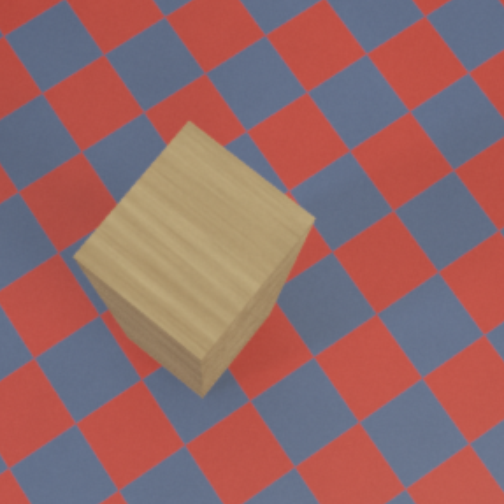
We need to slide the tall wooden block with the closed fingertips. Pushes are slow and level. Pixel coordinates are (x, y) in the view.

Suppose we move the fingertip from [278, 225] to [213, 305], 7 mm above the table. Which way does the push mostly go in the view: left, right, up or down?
down

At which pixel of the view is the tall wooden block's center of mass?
[197, 293]

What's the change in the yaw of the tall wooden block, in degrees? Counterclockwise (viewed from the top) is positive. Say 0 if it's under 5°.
0
